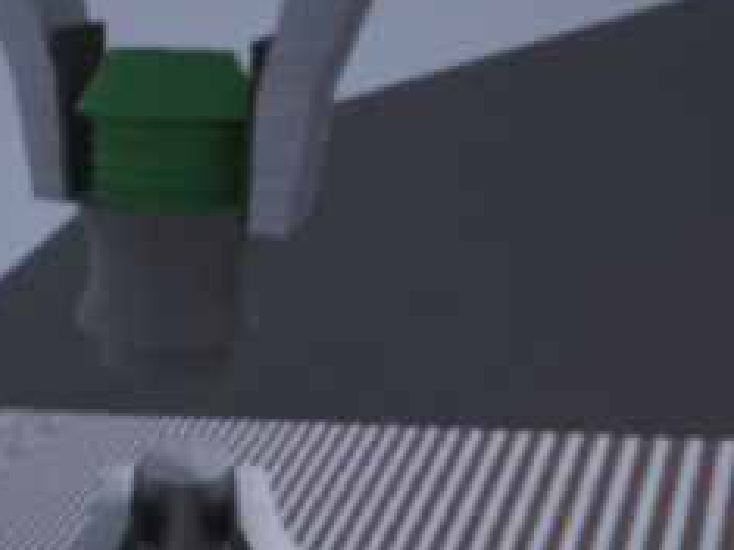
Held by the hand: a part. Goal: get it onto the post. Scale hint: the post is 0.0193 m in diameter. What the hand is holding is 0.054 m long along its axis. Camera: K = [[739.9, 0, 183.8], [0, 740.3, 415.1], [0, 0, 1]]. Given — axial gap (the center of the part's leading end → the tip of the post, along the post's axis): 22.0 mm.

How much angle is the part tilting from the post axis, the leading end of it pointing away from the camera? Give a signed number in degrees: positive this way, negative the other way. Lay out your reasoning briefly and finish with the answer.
If it were straight, the part would be seen about 64° from end-on
It's seen about 69° from end-on
Its back end leans 69 - 64 = 5° away from the camera, so its leading end points towards the camera
Answer: -5
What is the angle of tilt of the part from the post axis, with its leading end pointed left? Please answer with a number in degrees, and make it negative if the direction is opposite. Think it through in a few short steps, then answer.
Leading end at [167, 357]
50 mm back along its center line: [171, 78]
If it were straight, that would be at [163, 79]
The difference has a component of 8.2 px right
At about 6.05 px/mm, that's 8.2 / 6.05 = 1.4 mm
Its back end leans asin(1.4 / 50) = 2° that way, so its leading end points left
Answer: 2
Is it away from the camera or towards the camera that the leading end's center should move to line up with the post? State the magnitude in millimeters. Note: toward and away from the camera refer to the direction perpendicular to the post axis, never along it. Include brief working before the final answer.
Leading end at [167, 357], post at [184, 457]
Gap along the axis ≈ 22.0 mm
Pushed straight on, it lands at [168, 450]
Its miss has a component of 7.0 px away from the camera
Scale that way ≈ 2.61 px/mm
Offset = 7.0 / 2.61 = 2.7 mm
Answer: towards, 2.7 mm
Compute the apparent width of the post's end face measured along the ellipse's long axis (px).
92 px
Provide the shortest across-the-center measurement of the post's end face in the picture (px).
51 px
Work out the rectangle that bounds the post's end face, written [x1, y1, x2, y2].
[138, 433, 230, 484]
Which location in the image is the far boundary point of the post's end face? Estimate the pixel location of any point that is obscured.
[183, 433]
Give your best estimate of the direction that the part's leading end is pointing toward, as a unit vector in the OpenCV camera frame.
[-0.03, 0.90, 0.43]
